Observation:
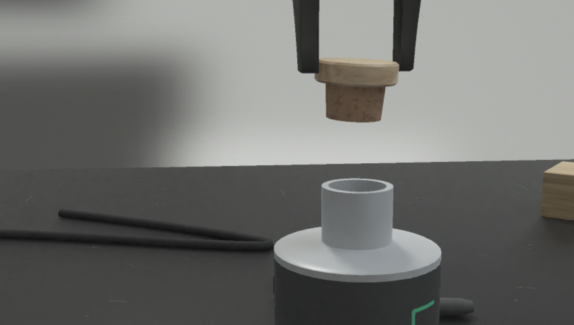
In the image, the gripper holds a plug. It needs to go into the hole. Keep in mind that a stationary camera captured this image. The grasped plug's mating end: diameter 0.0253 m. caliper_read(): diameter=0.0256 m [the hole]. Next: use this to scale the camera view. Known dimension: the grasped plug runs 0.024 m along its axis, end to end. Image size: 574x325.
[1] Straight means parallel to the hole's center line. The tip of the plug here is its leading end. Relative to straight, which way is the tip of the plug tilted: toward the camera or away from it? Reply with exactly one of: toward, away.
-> away
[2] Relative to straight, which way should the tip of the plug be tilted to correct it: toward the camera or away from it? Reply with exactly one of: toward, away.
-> toward
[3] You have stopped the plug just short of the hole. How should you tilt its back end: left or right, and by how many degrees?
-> Left, 3°
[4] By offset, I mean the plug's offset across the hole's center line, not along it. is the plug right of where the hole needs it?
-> no
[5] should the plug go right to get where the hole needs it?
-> yes
